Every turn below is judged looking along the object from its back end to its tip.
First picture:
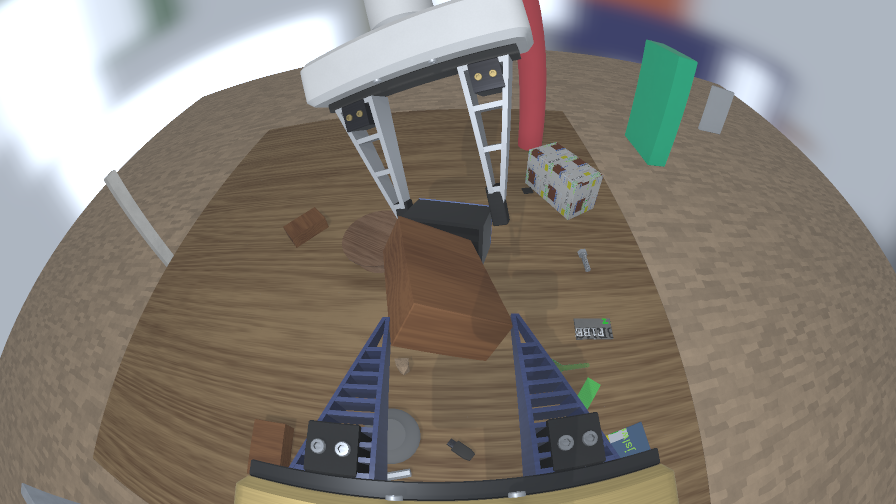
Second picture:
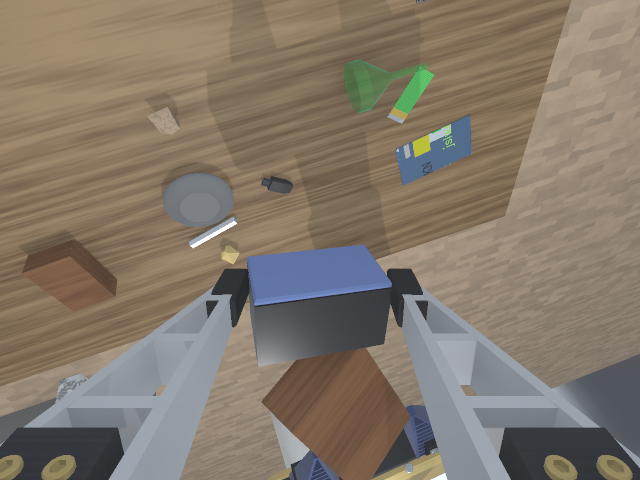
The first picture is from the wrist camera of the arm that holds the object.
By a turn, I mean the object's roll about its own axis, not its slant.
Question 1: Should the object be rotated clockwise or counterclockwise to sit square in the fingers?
counterclockwise
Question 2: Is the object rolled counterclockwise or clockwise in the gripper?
clockwise
